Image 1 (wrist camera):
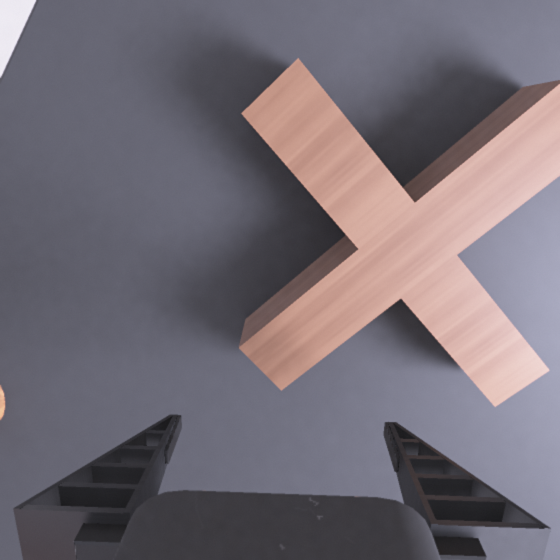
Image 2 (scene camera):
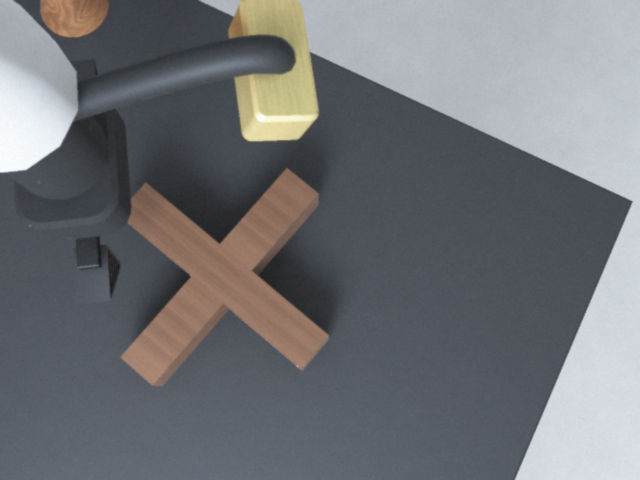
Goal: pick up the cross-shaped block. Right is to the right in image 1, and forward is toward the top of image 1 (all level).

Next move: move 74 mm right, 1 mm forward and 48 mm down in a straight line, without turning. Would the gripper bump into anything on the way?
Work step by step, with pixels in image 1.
Path of the gripper's tip: [282, 424] to [453, 357]
Height above the table: 57 mm to 9 mm
After 51 mm, a finger hits the cross-shaped block at [478, 388].
Answer: Yes.
